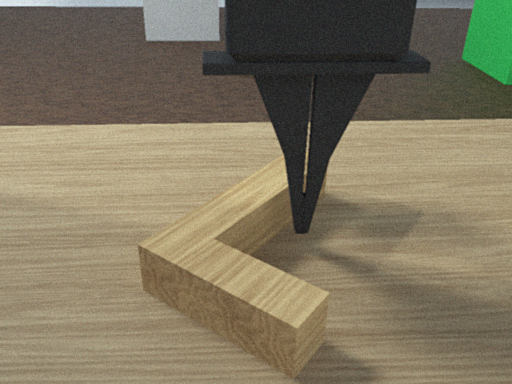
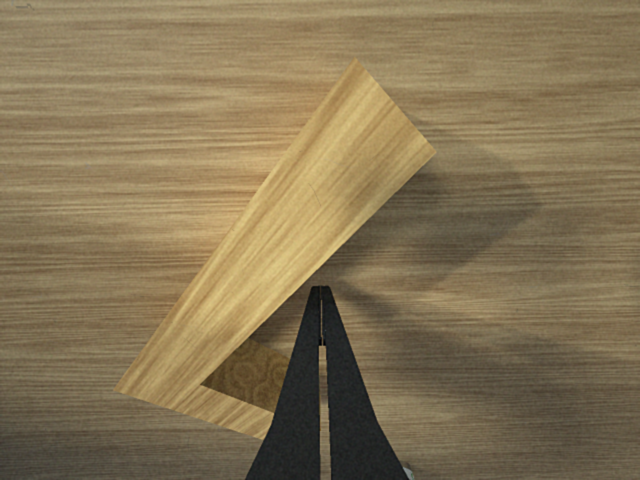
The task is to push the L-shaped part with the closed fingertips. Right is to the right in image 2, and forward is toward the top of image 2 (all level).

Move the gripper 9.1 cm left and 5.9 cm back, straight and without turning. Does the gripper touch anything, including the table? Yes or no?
Yes
